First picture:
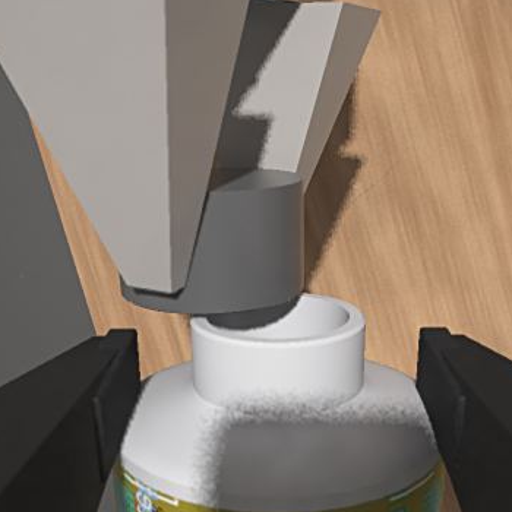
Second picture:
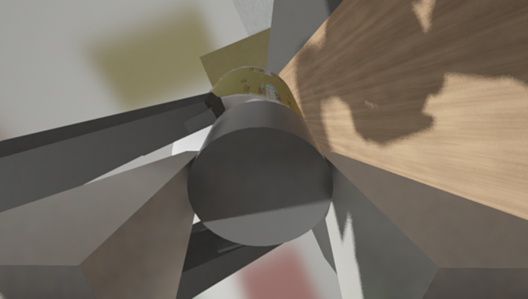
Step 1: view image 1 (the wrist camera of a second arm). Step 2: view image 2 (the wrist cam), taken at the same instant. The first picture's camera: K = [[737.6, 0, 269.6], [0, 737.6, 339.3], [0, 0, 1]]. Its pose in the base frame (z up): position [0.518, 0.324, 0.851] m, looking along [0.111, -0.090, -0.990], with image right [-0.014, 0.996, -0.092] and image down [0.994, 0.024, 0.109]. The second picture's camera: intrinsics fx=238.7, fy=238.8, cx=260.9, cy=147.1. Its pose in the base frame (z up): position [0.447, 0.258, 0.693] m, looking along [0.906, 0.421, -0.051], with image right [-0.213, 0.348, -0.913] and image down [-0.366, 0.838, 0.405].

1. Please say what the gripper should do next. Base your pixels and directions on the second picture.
Shift the grasped cap 6.0 mm left and 19.8 mm farther from the camera. Then guide it straight on.

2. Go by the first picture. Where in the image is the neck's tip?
(277, 314)

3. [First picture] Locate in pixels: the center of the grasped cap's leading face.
(212, 287)

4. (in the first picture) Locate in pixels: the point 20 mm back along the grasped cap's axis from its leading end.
(209, 195)

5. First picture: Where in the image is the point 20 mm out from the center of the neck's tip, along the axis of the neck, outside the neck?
(277, 215)

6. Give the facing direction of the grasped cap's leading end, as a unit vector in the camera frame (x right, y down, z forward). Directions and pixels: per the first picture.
[0.01, 0.94, 0.33]

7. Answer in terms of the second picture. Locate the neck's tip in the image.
(242, 194)

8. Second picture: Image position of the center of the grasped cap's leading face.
(260, 154)

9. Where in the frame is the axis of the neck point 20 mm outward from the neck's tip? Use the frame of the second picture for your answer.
(237, 231)

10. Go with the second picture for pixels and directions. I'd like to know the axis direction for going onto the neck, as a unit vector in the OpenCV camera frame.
[0.00, -0.45, 0.89]

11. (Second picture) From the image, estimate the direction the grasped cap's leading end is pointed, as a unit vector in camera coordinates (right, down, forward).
[0.00, -0.45, 0.90]

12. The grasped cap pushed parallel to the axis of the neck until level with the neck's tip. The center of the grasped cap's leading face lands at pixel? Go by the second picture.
(260, 152)

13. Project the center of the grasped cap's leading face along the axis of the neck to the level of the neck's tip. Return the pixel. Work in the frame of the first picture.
(213, 294)
